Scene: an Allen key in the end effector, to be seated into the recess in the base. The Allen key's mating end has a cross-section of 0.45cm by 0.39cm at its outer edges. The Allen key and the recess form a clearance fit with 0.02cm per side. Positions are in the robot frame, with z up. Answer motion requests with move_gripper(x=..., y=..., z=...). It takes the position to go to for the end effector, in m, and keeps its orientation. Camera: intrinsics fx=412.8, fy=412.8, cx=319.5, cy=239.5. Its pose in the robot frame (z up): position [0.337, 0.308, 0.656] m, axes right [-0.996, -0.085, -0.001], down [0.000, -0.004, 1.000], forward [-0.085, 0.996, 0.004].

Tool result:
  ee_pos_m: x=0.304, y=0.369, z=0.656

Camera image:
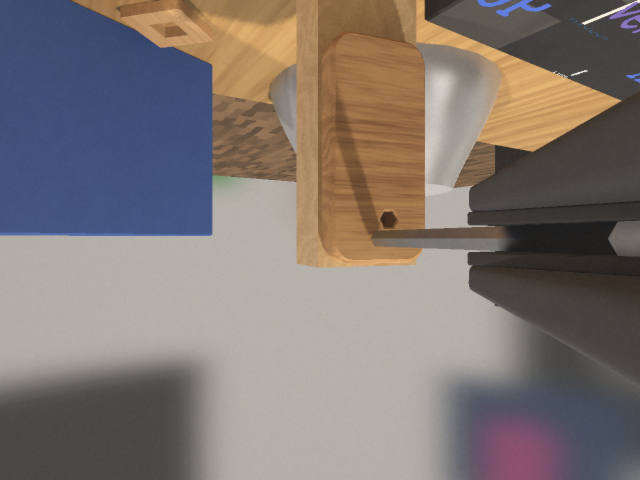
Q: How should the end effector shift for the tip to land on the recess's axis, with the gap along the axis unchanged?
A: move_gripper(x=0.300, y=0.370, z=0.651)
